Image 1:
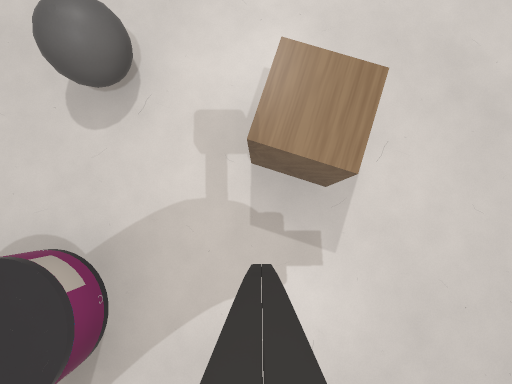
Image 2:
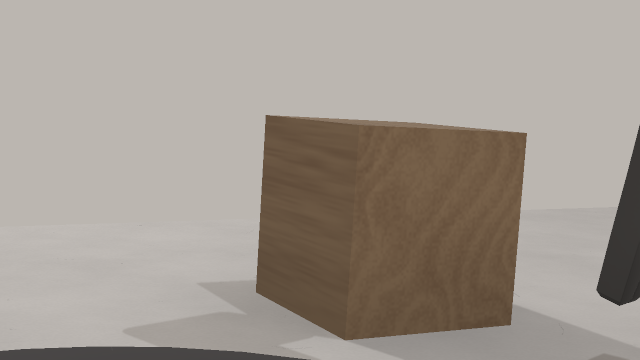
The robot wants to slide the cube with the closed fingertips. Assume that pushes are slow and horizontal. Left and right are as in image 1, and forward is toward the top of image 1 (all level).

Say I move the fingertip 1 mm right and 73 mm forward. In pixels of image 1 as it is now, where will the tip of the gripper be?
(263, 147)

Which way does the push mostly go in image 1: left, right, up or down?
up

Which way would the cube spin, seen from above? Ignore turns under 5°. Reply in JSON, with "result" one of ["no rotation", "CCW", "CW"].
{"result": "CW"}

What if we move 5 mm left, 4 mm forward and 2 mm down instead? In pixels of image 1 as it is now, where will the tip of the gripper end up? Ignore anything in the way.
(253, 260)

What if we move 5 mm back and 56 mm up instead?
(261, 317)

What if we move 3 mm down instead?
(261, 266)

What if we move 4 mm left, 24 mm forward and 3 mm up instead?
(254, 226)
